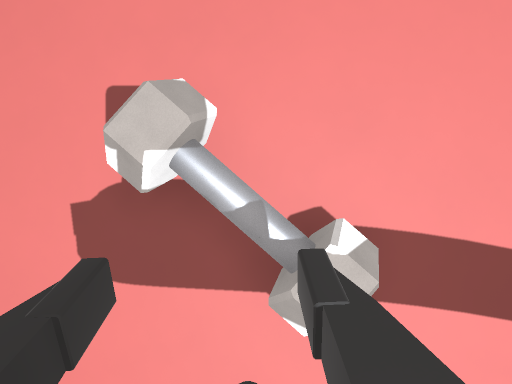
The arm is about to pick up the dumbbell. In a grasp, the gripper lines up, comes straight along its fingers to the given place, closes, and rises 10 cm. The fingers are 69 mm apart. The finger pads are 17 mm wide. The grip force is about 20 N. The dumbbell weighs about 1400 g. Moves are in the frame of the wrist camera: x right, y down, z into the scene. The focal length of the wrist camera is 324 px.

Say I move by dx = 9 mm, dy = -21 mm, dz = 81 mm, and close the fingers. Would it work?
No.
